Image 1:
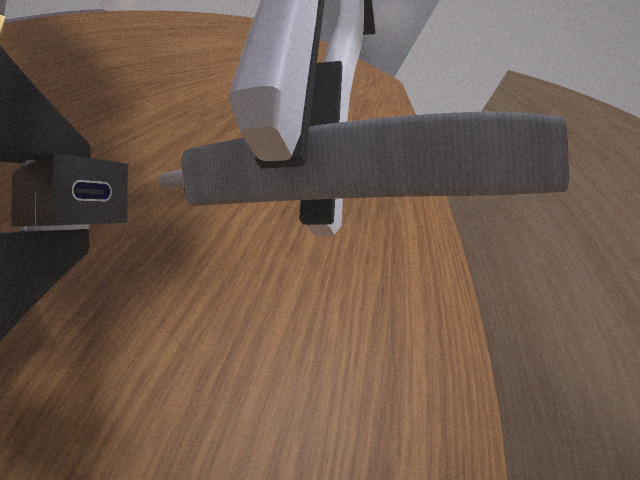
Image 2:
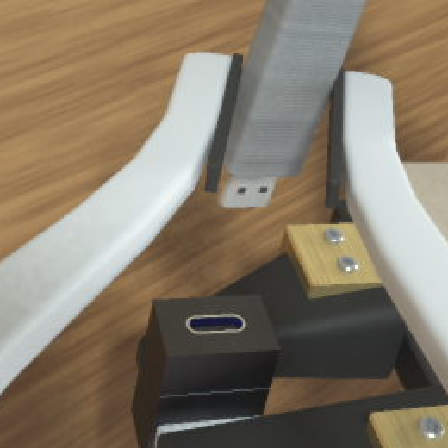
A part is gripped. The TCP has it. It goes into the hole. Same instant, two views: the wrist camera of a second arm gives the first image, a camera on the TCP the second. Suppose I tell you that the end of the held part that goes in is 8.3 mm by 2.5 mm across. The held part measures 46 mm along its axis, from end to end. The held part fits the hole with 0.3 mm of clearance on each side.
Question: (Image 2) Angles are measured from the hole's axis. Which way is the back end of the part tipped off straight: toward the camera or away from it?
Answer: The back end is tipped away from the camera.
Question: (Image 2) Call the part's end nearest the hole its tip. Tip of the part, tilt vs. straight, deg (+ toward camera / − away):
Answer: 2°
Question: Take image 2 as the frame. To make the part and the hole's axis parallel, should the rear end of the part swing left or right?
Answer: left
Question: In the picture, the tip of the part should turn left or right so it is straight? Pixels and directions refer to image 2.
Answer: right
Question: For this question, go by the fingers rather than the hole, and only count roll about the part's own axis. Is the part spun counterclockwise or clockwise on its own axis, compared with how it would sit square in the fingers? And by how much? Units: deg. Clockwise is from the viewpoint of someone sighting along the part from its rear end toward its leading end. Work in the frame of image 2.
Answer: counterclockwise, 31°
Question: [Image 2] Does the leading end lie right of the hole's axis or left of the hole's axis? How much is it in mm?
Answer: 0 mm
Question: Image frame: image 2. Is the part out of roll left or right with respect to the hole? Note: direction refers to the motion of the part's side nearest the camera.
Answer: right
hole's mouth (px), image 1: (92, 190)
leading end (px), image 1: (179, 179)
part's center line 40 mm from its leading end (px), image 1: (493, 154)
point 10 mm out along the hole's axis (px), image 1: (123, 186)
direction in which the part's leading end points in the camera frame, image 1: [-0.91, -0.01, 0.41]
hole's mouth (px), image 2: (215, 323)
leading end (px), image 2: (242, 203)
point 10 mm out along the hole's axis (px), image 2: (227, 273)
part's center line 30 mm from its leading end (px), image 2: (306, 27)
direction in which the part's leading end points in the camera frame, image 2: [-0.31, 0.88, 0.35]
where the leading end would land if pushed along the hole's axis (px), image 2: (214, 323)
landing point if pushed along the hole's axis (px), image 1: (93, 191)
